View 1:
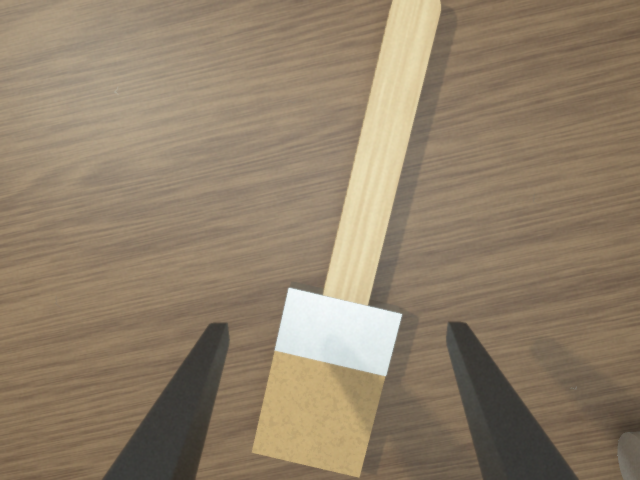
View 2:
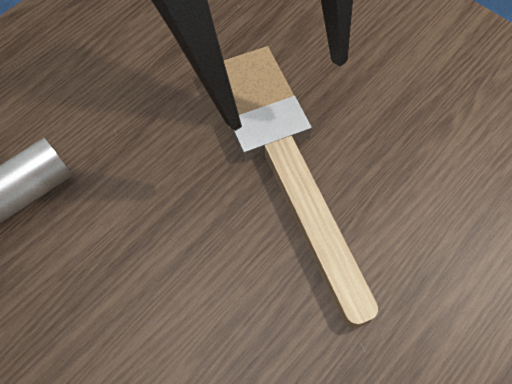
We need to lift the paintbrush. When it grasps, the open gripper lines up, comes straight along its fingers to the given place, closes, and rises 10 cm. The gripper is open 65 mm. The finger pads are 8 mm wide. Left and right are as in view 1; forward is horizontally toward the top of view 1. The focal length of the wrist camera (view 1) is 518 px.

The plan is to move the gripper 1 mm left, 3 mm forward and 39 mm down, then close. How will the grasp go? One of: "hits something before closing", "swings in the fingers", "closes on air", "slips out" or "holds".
closes on air
